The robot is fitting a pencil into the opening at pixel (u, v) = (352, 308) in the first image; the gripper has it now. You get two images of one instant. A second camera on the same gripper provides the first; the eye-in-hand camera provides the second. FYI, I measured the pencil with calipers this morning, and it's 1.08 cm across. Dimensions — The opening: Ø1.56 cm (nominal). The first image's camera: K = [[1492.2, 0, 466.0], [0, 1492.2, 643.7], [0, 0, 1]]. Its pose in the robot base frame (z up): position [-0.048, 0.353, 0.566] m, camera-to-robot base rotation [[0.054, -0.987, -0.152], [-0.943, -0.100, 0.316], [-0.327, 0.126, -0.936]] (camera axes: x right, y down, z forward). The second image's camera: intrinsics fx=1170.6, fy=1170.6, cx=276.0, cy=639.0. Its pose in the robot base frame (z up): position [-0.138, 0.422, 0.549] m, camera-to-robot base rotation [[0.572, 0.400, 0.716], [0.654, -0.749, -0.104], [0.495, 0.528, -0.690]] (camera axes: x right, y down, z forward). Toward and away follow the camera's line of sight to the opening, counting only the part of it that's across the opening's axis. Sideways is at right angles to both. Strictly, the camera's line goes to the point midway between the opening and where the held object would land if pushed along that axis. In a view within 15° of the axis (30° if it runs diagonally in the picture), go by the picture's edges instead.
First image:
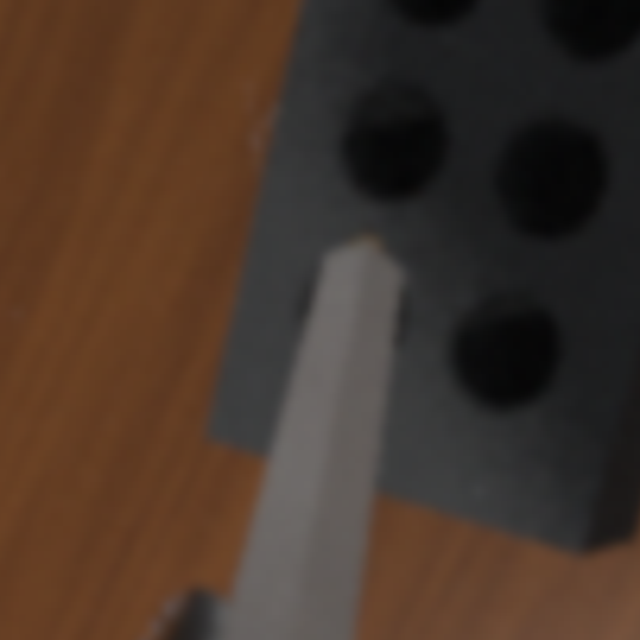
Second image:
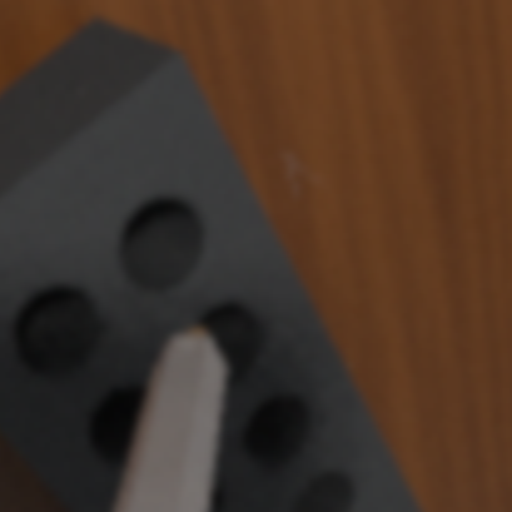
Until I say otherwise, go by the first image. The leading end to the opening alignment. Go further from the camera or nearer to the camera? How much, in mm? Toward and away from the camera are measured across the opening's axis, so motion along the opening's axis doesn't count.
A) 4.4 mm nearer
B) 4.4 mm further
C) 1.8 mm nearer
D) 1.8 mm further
B

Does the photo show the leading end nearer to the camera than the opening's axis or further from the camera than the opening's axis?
Nearer

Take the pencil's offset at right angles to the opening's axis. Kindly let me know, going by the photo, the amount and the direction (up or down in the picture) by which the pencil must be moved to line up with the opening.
Down, 9.8 mm

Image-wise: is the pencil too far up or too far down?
Too far up

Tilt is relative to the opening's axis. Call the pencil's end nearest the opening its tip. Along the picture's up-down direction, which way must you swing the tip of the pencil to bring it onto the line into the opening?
Downward

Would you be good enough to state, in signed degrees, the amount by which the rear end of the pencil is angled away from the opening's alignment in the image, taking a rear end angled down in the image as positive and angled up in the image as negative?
+19°

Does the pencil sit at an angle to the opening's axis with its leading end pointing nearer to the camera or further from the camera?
Further

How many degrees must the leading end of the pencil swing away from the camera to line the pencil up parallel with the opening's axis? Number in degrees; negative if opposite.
-24
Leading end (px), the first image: (370, 236)
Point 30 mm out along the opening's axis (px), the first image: (253, 287)
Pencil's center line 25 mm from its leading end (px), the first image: (357, 300)
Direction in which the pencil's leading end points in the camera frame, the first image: [0.01, -0.53, 0.85]
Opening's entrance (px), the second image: (165, 247)
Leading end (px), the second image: (198, 327)
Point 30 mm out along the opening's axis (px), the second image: (250, 306)
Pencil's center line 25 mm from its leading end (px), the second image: (188, 378)
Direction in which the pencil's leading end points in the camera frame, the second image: [0.01, -0.53, 0.85]
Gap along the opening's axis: 9.9 mm
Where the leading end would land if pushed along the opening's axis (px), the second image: (173, 308)
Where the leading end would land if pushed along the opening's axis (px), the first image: (398, 245)

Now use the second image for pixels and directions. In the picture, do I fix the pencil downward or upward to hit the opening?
Fix it upward in the picture.

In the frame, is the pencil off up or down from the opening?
down
